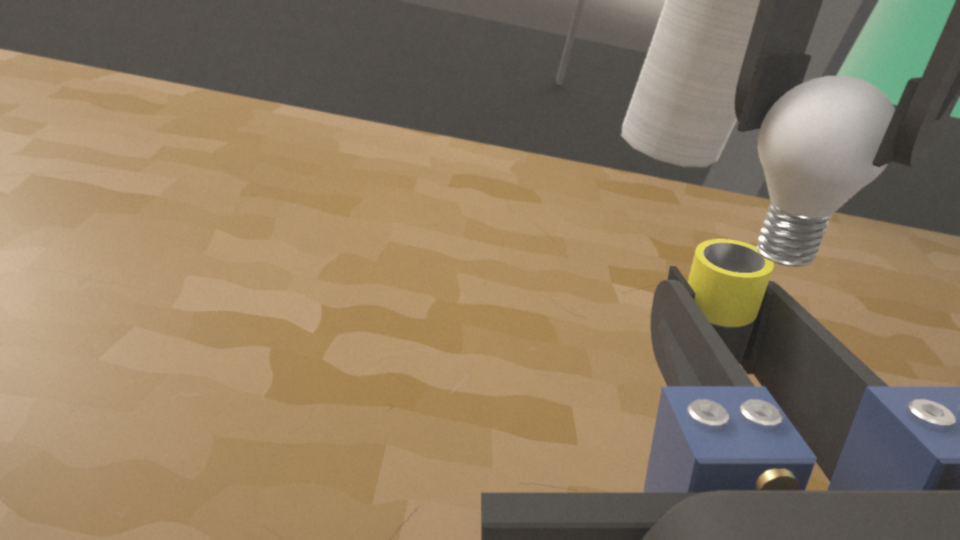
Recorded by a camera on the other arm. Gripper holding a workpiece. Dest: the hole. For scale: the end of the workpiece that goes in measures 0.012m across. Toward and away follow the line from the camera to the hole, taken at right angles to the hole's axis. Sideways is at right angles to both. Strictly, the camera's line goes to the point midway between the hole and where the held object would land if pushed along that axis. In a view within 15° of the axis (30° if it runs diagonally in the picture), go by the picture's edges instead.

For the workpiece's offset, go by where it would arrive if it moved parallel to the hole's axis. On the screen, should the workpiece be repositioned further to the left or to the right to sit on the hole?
It should be repositioned further to the left.
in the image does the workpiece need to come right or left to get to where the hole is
left
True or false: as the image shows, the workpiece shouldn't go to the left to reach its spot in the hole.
False
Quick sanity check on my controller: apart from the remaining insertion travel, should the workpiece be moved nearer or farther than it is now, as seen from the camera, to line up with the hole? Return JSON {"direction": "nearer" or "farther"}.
{"direction": "nearer"}
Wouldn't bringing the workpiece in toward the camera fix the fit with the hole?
Yes
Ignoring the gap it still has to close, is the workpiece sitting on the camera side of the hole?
No
